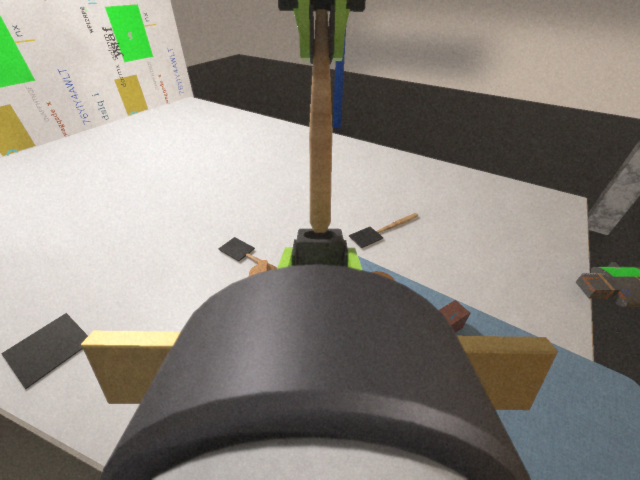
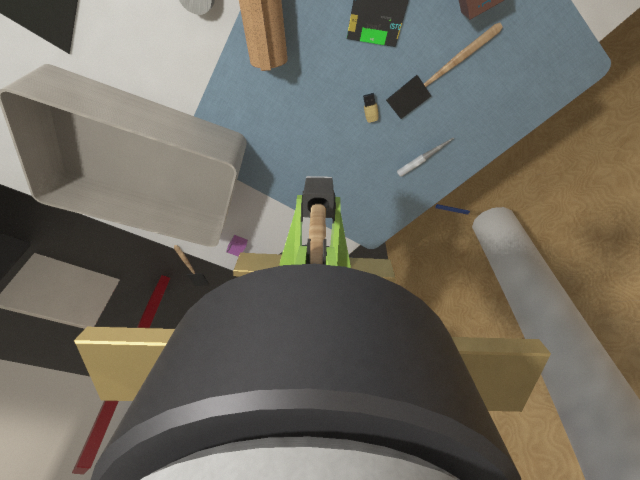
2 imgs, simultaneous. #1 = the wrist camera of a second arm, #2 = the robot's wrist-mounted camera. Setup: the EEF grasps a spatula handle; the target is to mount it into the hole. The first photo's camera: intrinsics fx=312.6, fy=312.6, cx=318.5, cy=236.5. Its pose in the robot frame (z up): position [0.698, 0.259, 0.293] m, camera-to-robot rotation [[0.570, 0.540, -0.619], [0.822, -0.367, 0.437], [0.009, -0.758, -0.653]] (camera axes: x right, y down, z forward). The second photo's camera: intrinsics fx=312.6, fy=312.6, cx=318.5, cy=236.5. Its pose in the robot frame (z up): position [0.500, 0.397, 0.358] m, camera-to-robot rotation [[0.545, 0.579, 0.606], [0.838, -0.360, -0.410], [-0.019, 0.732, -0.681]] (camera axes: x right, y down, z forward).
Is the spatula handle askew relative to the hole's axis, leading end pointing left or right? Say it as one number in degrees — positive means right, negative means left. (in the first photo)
0
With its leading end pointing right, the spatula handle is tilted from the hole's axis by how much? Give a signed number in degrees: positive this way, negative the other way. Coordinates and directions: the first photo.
0
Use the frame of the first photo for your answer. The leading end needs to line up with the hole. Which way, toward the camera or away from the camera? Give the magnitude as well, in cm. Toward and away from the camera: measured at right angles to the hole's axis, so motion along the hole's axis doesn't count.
0.0 cm
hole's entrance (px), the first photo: (320, 234)
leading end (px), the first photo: (320, 231)
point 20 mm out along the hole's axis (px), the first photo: (320, 189)
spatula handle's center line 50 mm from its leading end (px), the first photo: (321, 108)
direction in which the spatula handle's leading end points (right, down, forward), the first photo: [-0.01, 0.94, 0.35]
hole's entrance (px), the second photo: (318, 205)
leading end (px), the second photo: (318, 206)
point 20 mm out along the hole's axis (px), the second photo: (317, 218)
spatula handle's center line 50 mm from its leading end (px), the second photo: (317, 243)
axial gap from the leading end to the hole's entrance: 0.2 cm
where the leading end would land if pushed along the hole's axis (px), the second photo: (318, 205)
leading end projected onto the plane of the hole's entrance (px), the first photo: (320, 234)
